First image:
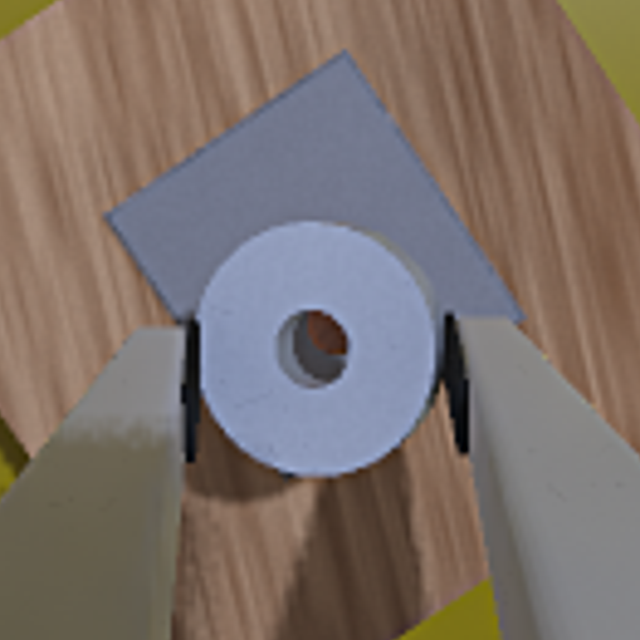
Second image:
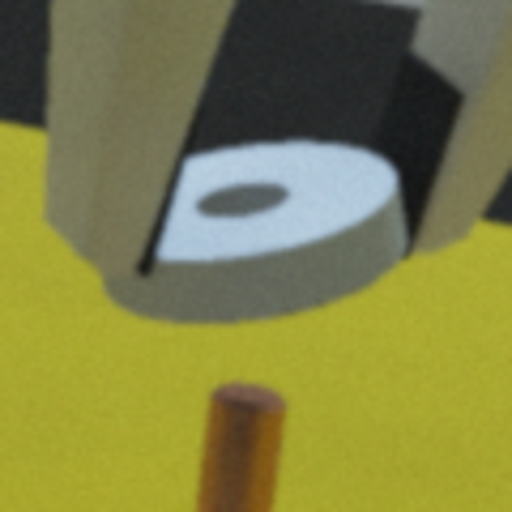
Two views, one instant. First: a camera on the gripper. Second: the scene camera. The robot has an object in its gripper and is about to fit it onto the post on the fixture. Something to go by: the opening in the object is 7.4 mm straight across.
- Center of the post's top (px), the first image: [337, 326]
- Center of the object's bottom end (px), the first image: [328, 343]
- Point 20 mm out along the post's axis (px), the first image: [341, 360]
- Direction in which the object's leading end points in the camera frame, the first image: [0.29, 0.00, 0.96]
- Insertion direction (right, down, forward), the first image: [0.00, -0.07, 1.00]
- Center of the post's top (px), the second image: [249, 392]
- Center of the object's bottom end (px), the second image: [253, 265]
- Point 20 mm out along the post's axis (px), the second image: [280, 155]
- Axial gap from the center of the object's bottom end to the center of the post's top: 10.8 mm
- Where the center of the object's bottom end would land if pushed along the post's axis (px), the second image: [237, 393]
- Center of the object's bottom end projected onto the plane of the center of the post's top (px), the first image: [326, 325]
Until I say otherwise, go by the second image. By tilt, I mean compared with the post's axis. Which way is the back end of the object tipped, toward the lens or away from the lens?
Toward the lens
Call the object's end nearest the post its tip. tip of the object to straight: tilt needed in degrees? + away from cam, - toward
-7°
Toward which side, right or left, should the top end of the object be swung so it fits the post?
right
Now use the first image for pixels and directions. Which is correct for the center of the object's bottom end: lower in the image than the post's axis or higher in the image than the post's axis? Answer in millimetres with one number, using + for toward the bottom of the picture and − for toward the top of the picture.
-0.1
